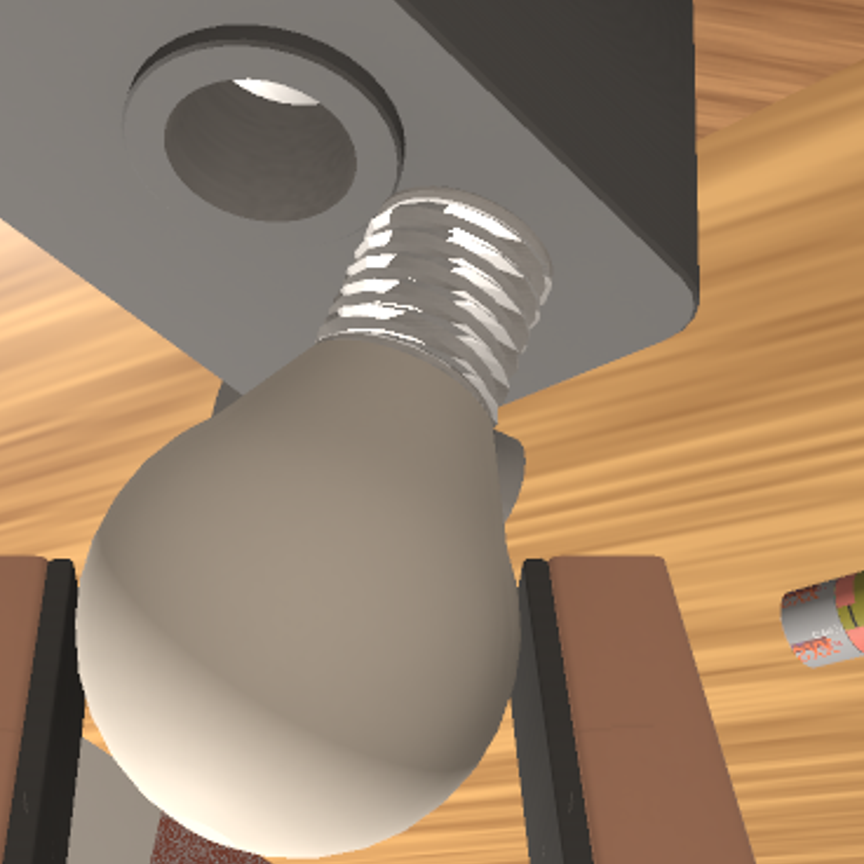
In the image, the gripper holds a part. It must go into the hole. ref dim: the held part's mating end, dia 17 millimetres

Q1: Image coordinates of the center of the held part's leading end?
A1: (465, 244)
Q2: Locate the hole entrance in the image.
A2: (259, 154)
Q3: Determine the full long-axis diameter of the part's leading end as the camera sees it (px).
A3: 175 px
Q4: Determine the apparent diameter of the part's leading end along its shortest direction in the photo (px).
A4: 96 px
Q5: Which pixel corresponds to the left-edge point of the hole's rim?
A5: (164, 135)
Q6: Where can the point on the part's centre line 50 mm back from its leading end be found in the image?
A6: (226, 782)
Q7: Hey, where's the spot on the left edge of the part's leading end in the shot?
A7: (384, 212)
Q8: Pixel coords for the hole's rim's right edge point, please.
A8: (355, 172)
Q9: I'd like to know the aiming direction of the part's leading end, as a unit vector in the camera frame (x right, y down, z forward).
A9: [0.40, -0.77, 0.50]
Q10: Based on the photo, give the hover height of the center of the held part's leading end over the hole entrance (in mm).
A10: 7 mm
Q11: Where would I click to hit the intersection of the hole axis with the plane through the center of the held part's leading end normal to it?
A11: (245, 208)
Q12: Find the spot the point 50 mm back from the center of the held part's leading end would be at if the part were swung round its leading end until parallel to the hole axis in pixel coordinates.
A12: (396, 800)
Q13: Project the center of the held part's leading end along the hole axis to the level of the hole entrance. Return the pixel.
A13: (472, 188)
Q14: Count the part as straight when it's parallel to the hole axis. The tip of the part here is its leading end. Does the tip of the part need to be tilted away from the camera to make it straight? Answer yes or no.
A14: yes
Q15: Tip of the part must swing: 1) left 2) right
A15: 1
